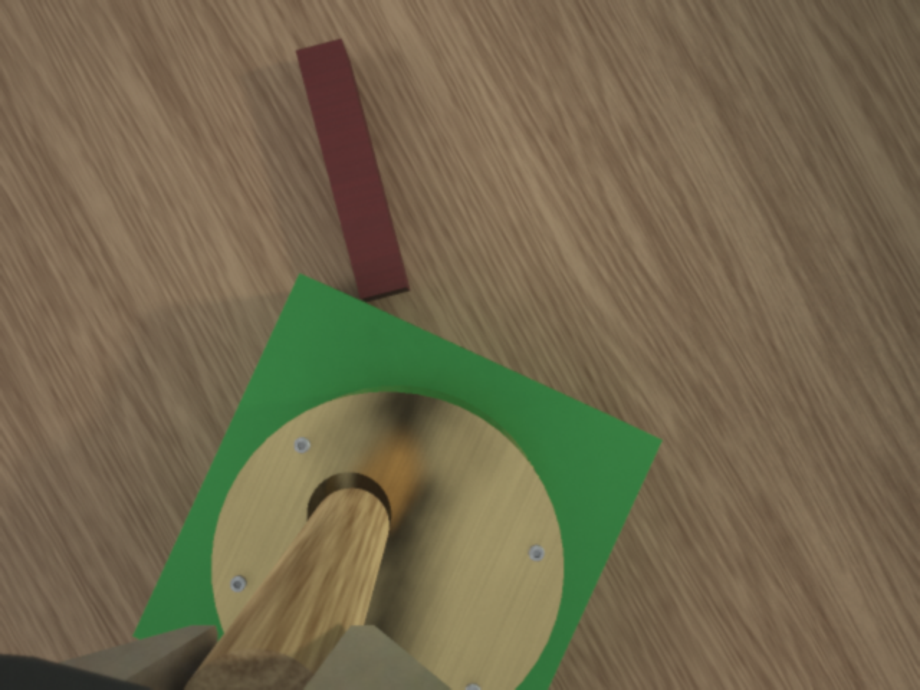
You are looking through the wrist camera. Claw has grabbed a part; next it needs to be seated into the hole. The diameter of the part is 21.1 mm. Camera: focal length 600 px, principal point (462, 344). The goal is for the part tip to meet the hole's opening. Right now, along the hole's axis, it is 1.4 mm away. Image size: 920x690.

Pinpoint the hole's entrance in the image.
(349, 514)
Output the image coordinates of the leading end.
(351, 525)
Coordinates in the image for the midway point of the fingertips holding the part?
(284, 662)
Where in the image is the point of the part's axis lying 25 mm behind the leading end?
(335, 557)
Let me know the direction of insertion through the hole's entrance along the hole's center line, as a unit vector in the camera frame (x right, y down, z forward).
[0.00, 0.00, 1.00]
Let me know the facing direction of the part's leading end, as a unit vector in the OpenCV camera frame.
[-0.04, 0.00, 1.00]
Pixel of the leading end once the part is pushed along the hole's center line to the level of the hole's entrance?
(352, 524)
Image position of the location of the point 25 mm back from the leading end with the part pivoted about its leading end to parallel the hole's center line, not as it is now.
(331, 557)
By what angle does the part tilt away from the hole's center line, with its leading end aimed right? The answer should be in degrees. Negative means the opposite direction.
-2
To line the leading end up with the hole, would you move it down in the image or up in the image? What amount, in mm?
2.8 mm up
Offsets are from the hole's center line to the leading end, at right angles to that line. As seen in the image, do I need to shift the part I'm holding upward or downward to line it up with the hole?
upward
